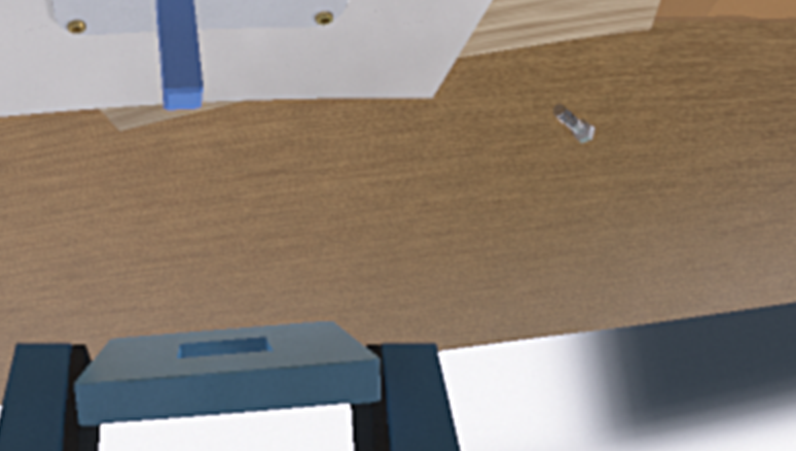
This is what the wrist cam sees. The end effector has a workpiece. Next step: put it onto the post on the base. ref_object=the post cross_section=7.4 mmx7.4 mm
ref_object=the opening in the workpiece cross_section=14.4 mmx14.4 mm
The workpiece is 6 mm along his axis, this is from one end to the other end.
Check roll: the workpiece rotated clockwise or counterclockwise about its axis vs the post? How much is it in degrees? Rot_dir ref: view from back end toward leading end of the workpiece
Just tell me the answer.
counterclockwise, 6 degrees
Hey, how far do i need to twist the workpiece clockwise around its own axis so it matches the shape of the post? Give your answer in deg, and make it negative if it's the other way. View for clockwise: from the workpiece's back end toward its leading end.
6
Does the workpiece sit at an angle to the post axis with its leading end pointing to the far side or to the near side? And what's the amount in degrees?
near side, 22 degrees
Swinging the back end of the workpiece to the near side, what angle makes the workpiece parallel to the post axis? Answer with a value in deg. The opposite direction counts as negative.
22
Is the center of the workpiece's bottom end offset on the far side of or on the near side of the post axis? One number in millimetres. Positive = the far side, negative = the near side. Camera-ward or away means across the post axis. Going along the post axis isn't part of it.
-9.9
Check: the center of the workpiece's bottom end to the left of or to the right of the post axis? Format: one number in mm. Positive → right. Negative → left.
2.7
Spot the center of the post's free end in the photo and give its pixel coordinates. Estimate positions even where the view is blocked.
(183, 101)
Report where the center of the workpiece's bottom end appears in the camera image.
(223, 346)
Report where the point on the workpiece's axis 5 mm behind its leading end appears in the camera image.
(226, 377)
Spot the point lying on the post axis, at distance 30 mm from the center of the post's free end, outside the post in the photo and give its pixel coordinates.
(197, 246)
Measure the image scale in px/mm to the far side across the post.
2.7
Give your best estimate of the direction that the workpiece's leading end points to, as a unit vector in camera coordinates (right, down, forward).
[-0.08, -0.99, -0.15]
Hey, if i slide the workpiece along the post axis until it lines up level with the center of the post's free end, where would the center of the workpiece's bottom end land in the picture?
(195, 72)
